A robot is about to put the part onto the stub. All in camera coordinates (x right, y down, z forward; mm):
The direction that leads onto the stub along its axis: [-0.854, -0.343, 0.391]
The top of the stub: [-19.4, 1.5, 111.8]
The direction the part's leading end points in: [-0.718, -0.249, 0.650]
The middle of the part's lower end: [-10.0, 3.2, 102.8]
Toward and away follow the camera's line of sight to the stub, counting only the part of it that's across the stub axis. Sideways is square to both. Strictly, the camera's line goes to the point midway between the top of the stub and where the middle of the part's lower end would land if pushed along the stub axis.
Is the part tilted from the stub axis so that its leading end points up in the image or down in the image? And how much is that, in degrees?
Down, 0.7°
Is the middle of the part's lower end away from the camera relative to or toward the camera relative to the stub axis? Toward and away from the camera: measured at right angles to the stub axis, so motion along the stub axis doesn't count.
Toward
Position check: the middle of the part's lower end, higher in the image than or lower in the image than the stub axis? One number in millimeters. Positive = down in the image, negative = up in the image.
-2
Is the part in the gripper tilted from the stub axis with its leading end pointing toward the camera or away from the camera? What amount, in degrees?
Away, 17.6°
